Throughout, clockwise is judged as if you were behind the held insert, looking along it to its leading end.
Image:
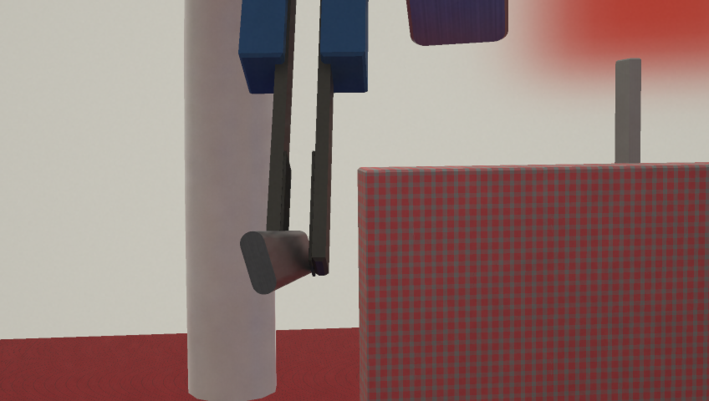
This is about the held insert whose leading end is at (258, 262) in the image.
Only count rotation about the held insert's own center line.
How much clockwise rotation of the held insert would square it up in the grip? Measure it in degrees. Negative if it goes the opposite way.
-17
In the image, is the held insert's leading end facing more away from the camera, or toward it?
toward
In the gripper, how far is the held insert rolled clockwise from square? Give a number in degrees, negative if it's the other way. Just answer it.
17
